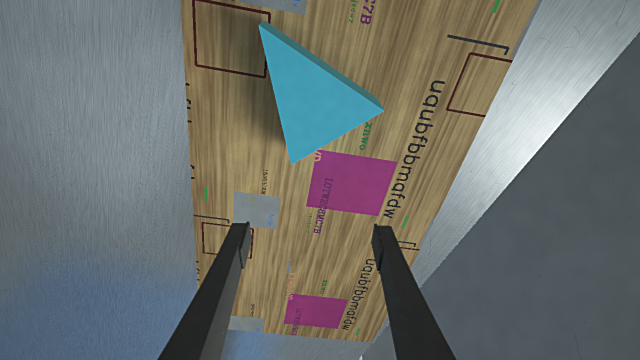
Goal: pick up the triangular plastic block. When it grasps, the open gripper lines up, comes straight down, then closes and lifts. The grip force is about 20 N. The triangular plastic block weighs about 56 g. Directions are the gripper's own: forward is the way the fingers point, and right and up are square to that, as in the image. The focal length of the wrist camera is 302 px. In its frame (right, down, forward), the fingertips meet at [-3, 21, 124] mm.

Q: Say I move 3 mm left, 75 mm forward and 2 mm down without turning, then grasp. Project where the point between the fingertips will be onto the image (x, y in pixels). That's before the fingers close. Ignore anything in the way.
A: [309, 153]

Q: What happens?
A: The fingers miss it, and close on air.

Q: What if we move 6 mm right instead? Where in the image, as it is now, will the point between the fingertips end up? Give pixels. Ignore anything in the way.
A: [327, 232]
